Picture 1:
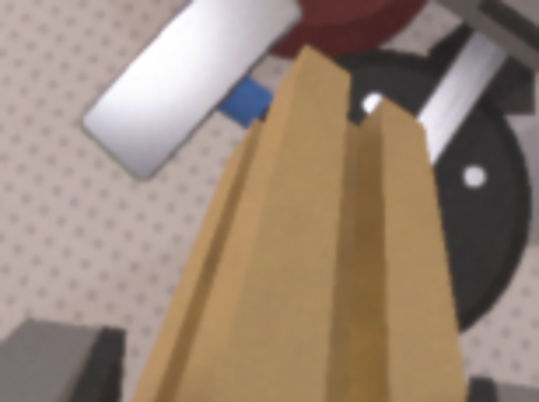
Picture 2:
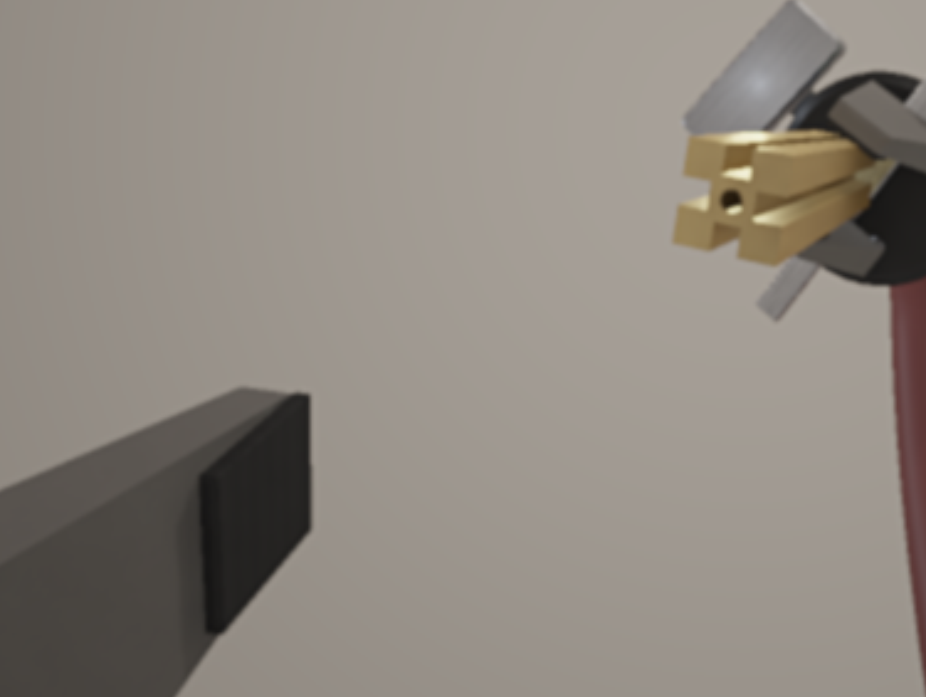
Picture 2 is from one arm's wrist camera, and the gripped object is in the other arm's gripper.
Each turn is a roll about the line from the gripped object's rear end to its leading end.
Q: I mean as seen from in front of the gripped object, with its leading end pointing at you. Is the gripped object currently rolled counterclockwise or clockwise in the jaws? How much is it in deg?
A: Counterclockwise, 27°
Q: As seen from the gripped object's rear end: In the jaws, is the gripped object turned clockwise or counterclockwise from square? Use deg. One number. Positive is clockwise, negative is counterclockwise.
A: 27
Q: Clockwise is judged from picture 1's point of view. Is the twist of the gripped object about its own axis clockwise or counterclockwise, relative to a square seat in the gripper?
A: Clockwise
